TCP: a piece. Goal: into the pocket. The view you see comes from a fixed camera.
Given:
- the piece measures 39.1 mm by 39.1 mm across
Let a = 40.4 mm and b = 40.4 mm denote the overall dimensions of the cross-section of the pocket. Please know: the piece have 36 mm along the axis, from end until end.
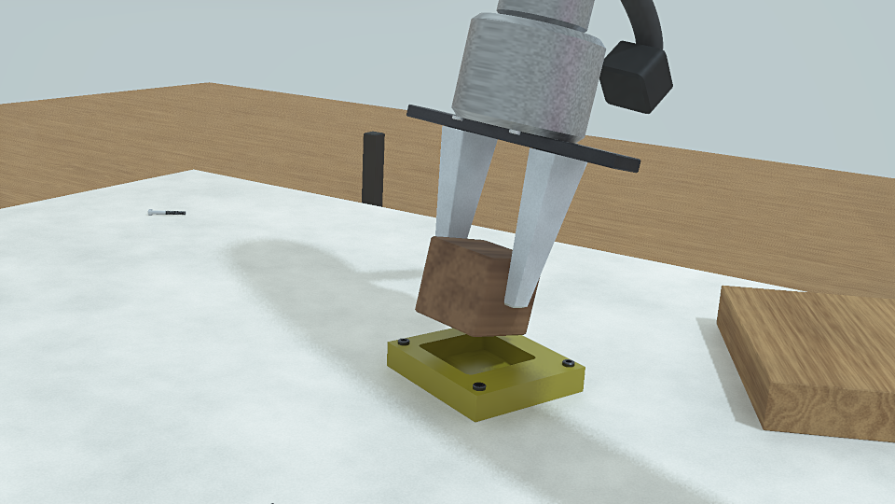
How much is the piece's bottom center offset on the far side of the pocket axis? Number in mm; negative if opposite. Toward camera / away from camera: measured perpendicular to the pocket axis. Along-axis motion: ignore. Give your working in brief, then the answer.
Bottom at (470, 323), pocket at (477, 351)
Gap along the axis ≈ 11.9 mm
Pushed straight in, it lands at (468, 346)
Its miss has a component of 4.1 px further from the camera
Scale that way ≈ 0.81 px/mm
Offset = 4.1 / 0.81 = 5.1 mm
Answer: 5.1
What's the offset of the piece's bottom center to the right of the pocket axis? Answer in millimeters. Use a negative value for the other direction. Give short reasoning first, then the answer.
Bottom at (470, 323), pocket at (477, 351)
Gap along the axis ≈ 11.9 mm
Pushed straight in, it lands at (468, 346)
Its miss has a component of 8.5 px to the left
Scale that way ≈ 2.14 px/mm
Offset = 8.5 / 2.14 = 4.0 mm
Answer: -4.0
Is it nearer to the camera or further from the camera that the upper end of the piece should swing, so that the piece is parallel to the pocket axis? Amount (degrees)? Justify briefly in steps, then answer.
If it were straight, the piece would be seen about 70° from end-on
It's seen about 78° from end-on
Its upper end leans 78 - 70 = 8° further from the camera, so its bottom points nearer to the camera
Answer: 8 degrees nearer
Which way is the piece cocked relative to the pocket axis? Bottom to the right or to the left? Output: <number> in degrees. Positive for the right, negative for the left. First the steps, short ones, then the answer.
Bottom at (470, 323)
30 mm back along its center line: (484, 261)
If it were straight, that would be at (474, 261)
The difference has a component of 10.7 px to the right
At about 2.18 px/mm, that's 10.7 / 2.18 = 4.9 mm
Its upper end leans asin(4.9 / 30) = 9° that way, so its bottom points to the left
Answer: -9
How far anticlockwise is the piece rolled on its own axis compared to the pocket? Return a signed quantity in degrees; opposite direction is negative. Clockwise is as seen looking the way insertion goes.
9
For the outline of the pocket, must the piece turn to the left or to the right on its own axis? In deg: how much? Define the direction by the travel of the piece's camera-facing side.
9 degrees left
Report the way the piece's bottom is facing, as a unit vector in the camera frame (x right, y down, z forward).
[-0.22, 0.96, 0.15]
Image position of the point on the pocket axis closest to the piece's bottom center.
(478, 327)
